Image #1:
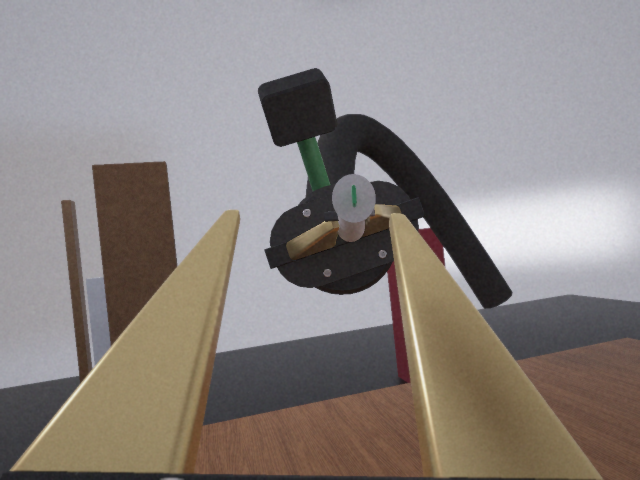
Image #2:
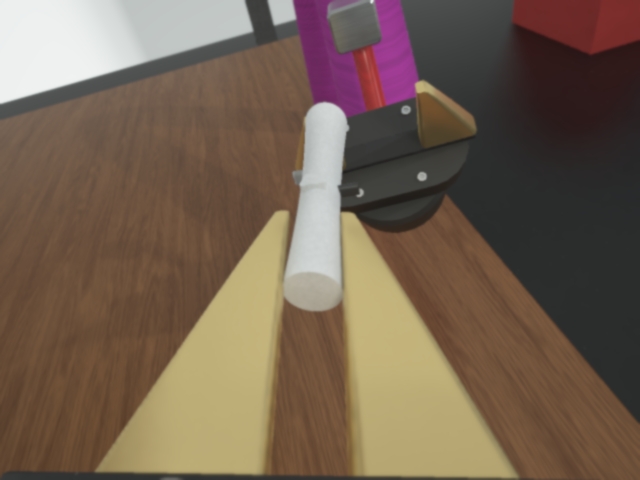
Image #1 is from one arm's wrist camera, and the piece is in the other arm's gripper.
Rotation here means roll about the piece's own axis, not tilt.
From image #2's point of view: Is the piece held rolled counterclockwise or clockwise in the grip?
counterclockwise

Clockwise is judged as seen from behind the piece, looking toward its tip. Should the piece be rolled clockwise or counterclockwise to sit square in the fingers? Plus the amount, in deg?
15° clockwise

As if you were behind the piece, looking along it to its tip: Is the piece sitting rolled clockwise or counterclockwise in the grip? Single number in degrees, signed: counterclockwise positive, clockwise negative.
15
